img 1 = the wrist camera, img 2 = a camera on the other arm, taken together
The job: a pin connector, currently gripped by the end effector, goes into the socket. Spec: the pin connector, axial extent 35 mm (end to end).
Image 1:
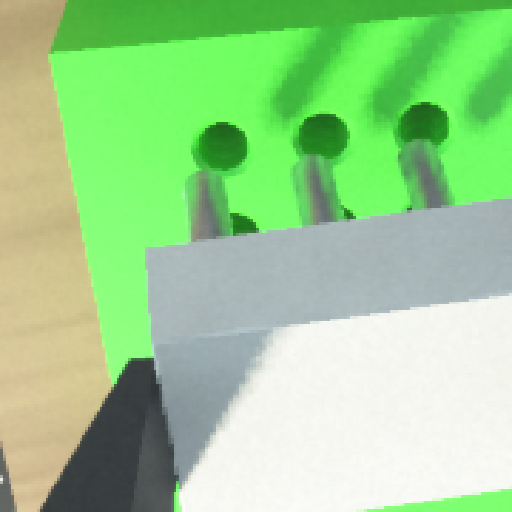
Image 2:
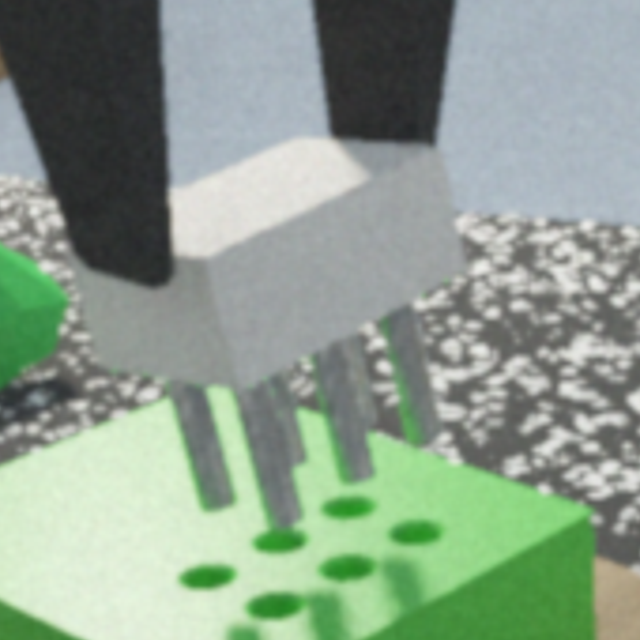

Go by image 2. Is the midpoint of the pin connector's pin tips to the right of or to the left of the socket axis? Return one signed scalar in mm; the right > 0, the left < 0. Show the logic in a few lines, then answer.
Leading end at (324, 469), socket at (313, 554)
Gap along the axis ≈ 11.3 mm
Pushed straight in, it lands at (331, 552)
Its miss has a component of 17.7 px to the right
Scale that way ≈ 8.13 px/mm
Offset = 17.7 / 8.13 = 2.2 mm
So: +2.2

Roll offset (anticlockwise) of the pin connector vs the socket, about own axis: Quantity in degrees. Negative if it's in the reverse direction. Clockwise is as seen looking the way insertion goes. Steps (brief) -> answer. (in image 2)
Across its leading end, its midline runs from (241, 518) to (401, 424)
Matched to the socket, that would run from (241, 518) to (401, 424)
So it's rolled about 0°
So: 0

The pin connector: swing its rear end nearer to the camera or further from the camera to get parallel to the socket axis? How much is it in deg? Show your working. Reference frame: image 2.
If it were straight, the pin connector would be seen about 65° from end-on
It's seen about 68° from end-on
Its rear end leans 68 - 65 = 3° further from the camera, so its leading end points nearer to the camera
So: nearer, 3°
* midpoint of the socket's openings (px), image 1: (328, 184)
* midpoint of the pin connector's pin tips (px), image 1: (316, 217)
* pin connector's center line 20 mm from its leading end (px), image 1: (340, 323)
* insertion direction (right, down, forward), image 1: [-0.03, -0.51, 0.86]
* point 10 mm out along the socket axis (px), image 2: (307, 481)
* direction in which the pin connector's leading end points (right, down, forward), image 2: [0.18, 0.89, 0.42]
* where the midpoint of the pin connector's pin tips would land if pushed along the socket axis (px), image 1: (313, 175)
